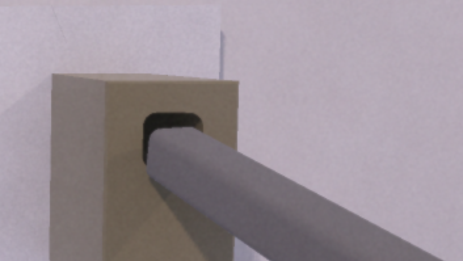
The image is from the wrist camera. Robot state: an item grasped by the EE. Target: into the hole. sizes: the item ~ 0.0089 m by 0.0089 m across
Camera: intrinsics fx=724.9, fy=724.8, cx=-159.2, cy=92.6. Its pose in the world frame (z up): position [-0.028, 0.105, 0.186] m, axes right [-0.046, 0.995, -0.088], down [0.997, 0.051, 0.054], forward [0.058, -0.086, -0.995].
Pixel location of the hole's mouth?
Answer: (172, 141)
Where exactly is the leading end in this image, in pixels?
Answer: (172, 152)
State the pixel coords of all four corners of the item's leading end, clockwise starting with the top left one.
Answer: (150, 129), (199, 126), (193, 174), (145, 178)
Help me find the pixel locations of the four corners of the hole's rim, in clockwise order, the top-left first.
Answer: (143, 112), (203, 112), (202, 170), (141, 169)
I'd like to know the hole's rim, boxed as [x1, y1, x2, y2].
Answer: [141, 112, 203, 170]
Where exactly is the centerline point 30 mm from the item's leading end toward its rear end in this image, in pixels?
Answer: (301, 232)
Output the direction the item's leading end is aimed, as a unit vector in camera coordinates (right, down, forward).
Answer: [-0.14, -0.27, 0.95]
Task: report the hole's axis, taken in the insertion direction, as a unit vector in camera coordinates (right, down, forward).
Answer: [0.09, -0.05, 0.99]
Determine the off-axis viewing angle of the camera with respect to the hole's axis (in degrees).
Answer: 20.5°
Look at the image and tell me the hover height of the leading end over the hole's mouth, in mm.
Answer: 1.9 mm
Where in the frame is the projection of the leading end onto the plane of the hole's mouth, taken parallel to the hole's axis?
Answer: (168, 151)
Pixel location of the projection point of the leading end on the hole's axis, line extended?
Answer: (176, 142)
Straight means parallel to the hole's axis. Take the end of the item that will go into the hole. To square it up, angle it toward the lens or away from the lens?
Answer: Away from the lens
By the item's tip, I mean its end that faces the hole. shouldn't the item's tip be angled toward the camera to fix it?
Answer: no
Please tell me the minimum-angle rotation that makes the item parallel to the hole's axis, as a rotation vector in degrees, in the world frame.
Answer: [13, -12, 0]
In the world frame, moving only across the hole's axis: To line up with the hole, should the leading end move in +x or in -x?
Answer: -x
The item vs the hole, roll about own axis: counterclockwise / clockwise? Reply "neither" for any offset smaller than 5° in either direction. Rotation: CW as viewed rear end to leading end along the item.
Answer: neither
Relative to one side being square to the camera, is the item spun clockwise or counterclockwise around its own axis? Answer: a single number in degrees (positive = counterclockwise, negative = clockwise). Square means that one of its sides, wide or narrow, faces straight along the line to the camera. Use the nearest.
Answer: 32.5
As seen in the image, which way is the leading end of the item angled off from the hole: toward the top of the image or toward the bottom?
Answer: top
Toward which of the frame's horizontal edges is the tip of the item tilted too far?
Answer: Toward the top edge
